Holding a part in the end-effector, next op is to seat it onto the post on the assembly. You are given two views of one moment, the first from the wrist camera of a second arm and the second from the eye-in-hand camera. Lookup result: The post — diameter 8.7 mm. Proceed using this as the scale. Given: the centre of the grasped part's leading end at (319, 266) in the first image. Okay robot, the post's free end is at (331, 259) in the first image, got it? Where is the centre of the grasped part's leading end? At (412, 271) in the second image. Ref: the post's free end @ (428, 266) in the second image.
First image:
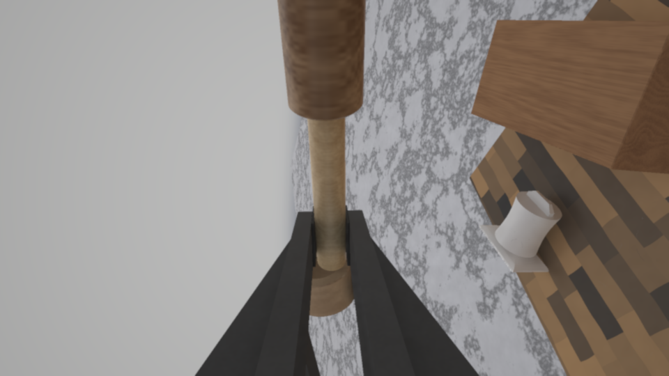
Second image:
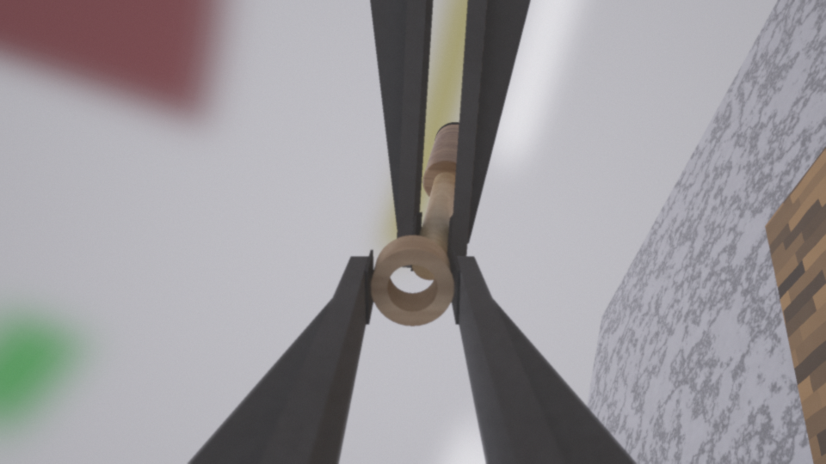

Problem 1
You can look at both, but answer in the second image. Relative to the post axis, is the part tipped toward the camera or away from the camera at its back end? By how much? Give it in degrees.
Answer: 16 degrees toward

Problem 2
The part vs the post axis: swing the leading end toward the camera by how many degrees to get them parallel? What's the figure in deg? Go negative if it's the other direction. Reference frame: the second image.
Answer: 16
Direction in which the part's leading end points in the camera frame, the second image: [0.00, -0.28, 0.96]
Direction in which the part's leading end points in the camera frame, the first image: [-0.16, -0.89, -0.42]
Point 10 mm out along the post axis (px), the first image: (332, 280)

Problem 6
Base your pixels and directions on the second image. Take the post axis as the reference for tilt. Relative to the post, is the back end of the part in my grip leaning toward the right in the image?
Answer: Yes

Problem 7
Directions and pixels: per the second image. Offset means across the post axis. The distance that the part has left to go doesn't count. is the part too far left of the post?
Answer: yes
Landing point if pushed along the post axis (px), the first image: (319, 260)
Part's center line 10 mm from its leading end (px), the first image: (325, 292)
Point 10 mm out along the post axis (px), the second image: (423, 289)
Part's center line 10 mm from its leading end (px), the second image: (412, 286)
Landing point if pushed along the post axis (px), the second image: (414, 265)

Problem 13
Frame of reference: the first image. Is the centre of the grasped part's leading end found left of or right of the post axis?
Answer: Left
